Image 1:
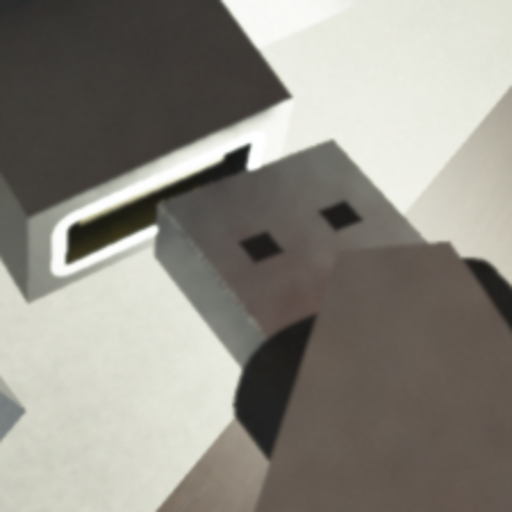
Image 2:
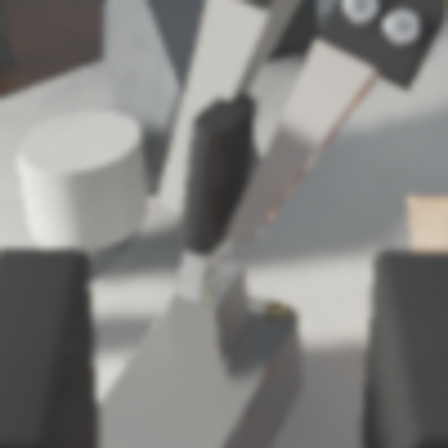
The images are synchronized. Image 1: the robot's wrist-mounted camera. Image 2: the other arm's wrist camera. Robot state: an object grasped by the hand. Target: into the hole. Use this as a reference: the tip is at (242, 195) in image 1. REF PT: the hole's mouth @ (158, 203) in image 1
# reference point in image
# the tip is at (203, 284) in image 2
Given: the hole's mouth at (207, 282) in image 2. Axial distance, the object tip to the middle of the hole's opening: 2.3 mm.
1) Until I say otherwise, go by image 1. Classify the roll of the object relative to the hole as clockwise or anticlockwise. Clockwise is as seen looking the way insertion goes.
clockwise

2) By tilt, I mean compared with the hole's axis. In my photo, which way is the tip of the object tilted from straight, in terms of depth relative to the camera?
Away from the camera

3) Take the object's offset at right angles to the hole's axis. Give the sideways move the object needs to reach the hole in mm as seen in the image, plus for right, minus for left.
-4.3 mm

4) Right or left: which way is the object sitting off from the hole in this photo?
right

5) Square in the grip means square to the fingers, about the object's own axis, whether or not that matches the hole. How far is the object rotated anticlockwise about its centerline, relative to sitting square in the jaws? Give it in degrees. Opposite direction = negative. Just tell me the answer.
-6

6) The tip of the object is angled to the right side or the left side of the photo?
It is angled to the left side.

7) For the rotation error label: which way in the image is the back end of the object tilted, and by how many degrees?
Right, 4°
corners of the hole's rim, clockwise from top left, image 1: (65, 223), (254, 137), (244, 184), (63, 268)
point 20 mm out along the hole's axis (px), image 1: (343, 481)
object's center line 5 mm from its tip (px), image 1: (289, 251)
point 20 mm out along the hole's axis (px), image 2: (199, 194)
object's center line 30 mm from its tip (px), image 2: (220, 154)
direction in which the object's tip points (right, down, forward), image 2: [-0.15, 0.80, 0.58]
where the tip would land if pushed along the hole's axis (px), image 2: (204, 294)
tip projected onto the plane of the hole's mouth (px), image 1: (221, 165)

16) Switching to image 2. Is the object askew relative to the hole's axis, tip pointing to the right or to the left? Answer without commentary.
left

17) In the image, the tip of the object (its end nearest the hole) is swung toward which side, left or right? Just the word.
left
